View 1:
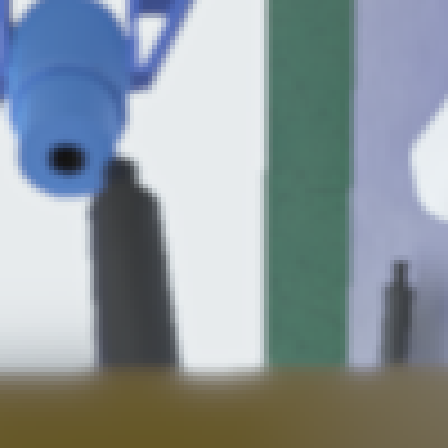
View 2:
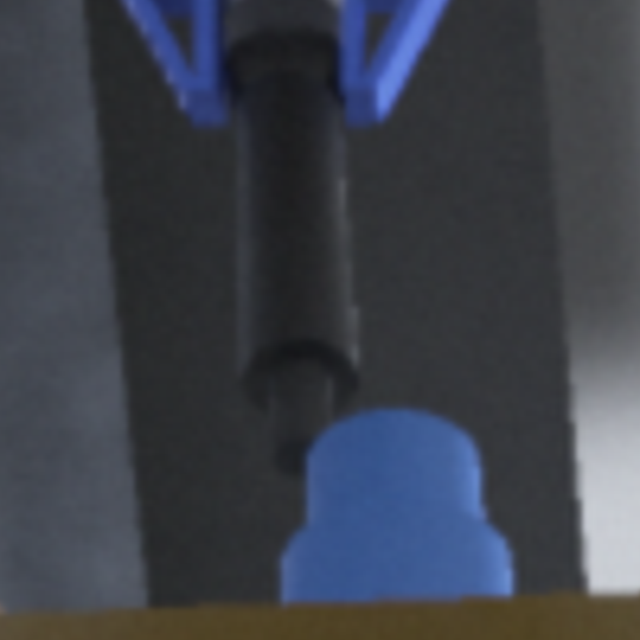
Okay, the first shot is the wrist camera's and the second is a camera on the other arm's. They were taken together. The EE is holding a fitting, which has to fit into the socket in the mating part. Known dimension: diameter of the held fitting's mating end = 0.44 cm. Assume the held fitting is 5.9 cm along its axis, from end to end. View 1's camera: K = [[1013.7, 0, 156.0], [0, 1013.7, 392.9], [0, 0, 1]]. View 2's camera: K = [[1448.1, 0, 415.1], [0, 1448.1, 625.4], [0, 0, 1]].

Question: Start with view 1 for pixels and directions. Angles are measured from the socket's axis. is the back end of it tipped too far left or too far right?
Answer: right
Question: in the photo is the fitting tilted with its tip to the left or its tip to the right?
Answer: left
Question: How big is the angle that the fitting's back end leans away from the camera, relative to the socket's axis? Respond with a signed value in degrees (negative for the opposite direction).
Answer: 0
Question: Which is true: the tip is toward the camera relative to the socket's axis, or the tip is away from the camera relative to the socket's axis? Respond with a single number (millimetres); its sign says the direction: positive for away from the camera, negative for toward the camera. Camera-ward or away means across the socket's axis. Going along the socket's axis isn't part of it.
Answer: +0.1
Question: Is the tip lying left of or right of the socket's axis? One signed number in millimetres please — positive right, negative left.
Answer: +6.0
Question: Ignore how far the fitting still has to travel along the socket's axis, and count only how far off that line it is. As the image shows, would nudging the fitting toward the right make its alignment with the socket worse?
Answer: Yes
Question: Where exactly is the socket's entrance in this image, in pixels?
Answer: (67, 159)
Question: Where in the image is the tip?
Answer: (120, 170)
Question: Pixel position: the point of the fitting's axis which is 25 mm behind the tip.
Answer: (135, 332)
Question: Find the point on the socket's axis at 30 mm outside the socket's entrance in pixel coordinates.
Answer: (61, 358)
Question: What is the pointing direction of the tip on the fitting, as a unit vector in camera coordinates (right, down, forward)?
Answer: [-0.08, -0.76, 0.64]
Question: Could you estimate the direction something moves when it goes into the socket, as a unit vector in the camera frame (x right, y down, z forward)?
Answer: [-0.04, -0.77, 0.64]
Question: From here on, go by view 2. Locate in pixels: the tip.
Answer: (303, 458)
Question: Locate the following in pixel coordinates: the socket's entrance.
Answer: (392, 469)
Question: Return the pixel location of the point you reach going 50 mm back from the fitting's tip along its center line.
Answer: (284, 24)
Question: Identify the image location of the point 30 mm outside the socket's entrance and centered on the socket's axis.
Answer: (381, 179)
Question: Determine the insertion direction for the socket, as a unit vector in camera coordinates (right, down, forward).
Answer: [0.04, 0.82, -0.57]
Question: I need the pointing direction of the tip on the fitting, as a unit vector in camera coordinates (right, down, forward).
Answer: [0.08, 0.82, -0.56]
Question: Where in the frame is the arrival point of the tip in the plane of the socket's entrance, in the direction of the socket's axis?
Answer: (303, 476)
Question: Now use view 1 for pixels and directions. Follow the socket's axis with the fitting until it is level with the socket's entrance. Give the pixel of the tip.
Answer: (120, 161)
